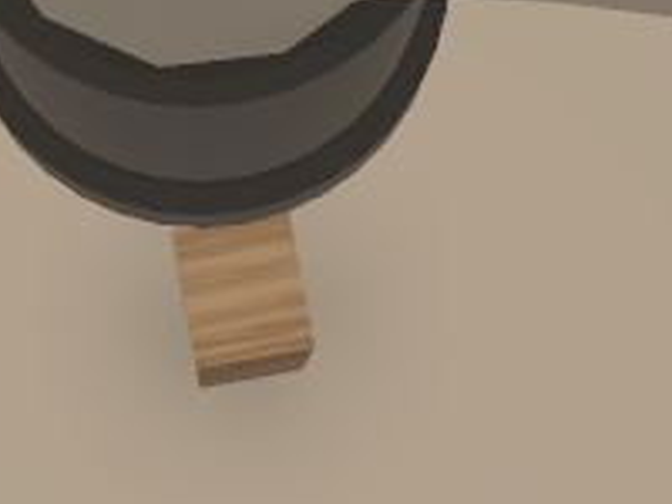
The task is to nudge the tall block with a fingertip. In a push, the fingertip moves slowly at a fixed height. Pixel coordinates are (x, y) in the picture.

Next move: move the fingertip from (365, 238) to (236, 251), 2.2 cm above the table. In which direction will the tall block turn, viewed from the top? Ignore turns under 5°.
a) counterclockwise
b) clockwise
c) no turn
a
